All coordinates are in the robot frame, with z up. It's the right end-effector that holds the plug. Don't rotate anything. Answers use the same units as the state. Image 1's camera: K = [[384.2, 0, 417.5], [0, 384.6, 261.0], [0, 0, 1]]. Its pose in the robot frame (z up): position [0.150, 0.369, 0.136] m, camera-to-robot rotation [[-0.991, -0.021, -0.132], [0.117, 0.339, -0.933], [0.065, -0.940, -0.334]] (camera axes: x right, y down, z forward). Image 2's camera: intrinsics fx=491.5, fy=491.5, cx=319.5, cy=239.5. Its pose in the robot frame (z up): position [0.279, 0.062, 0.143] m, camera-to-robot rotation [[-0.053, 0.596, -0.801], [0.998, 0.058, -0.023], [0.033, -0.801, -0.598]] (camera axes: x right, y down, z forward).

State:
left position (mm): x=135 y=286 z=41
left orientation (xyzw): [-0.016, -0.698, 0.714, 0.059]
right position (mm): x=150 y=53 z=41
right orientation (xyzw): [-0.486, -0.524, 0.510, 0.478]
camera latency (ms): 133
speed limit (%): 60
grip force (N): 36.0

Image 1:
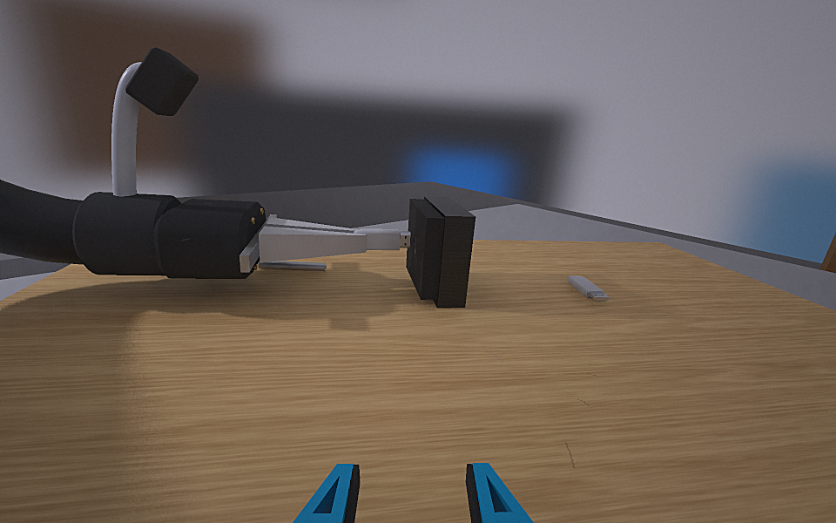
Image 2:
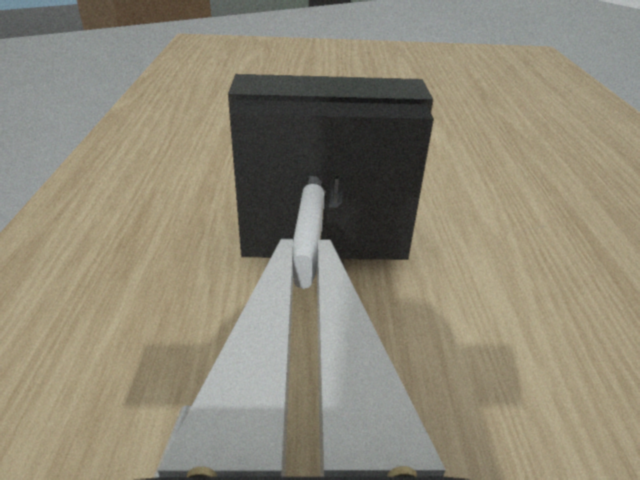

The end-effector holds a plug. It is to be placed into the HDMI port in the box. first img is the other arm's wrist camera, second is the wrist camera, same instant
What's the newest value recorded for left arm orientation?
[-0.016, -0.698, 0.714, 0.059]

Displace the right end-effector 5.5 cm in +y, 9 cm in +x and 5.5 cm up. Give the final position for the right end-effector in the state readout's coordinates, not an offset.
x=240 y=108 z=96
